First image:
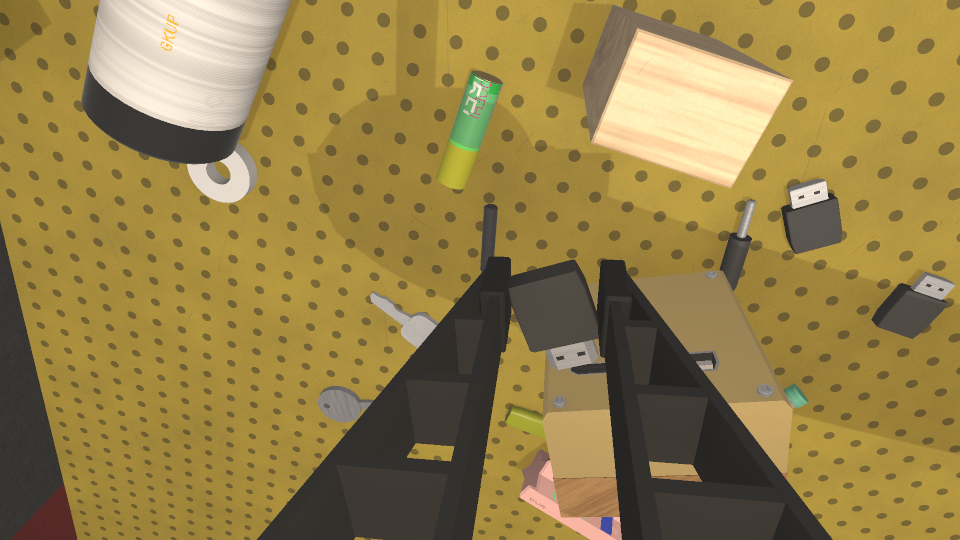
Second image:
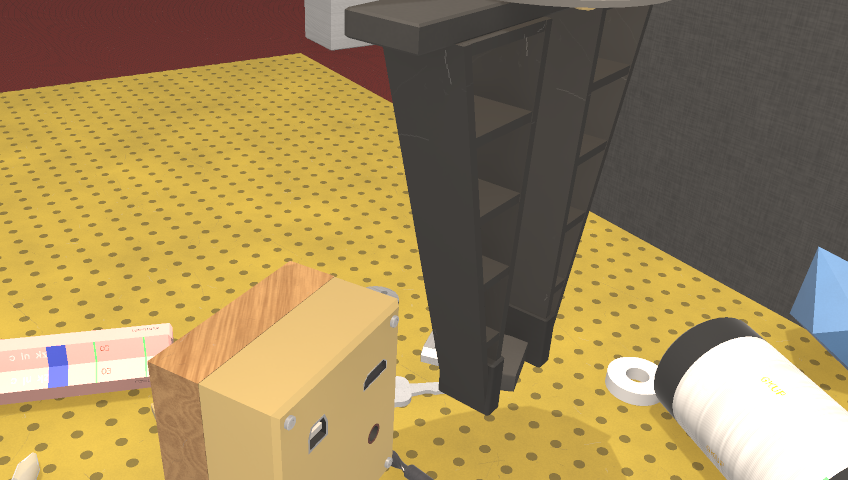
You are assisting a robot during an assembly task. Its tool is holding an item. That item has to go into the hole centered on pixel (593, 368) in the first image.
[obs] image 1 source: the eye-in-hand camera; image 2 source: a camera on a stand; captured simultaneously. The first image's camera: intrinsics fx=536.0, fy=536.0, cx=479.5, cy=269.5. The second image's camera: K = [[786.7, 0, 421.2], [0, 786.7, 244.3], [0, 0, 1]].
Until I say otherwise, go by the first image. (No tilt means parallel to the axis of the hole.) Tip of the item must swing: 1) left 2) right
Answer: 1
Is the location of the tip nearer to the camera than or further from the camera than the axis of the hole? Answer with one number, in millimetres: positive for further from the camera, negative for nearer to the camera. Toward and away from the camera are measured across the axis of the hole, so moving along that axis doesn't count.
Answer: -16.1
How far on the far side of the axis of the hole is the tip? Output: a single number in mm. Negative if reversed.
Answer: -16.1
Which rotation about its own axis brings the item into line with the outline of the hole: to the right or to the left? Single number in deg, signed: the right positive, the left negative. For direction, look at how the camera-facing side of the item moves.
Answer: 0
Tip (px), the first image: (574, 362)
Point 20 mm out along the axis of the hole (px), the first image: (586, 319)
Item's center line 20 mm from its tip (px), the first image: (554, 307)
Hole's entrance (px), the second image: (375, 373)
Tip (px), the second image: (427, 343)
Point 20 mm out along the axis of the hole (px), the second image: (427, 393)
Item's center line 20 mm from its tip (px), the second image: (486, 358)
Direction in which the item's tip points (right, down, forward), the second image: [-0.95, -0.20, 0.25]
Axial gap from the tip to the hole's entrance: 16.7 mm
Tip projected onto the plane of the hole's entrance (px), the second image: (383, 327)
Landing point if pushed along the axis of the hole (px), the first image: (581, 404)
